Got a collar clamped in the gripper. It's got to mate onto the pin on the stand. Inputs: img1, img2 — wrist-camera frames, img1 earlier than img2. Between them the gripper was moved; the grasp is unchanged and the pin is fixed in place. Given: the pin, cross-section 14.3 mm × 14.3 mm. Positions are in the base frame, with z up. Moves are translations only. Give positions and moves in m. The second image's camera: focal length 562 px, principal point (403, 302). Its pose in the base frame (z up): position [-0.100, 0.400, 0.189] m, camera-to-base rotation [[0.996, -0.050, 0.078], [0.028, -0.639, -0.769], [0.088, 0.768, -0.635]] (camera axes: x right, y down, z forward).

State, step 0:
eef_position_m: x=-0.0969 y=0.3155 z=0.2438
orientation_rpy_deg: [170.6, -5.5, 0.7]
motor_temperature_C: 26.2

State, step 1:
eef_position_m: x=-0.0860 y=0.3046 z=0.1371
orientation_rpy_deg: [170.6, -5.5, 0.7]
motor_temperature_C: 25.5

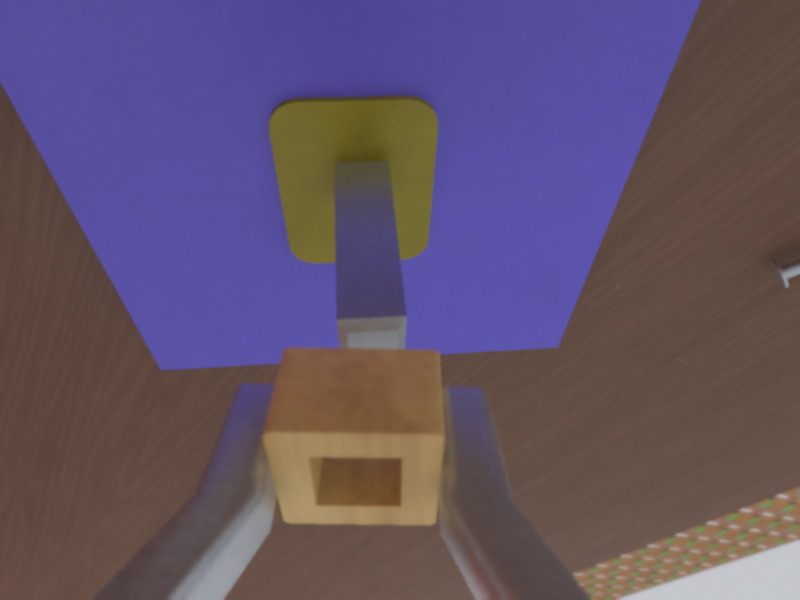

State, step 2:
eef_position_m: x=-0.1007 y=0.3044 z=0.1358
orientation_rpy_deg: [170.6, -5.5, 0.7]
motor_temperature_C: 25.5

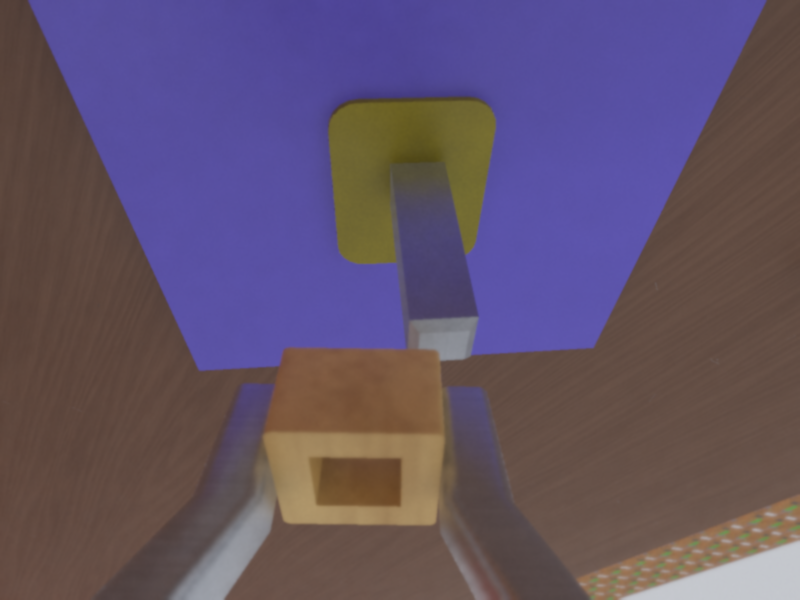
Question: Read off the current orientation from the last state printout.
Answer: [170.6, -5.5, 0.7]
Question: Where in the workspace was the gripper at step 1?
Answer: x=-0.0860 y=0.3046 z=0.1371
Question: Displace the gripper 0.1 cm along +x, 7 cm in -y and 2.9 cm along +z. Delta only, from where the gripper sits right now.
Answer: x=0.0010 y=-0.0700 z=0.0290
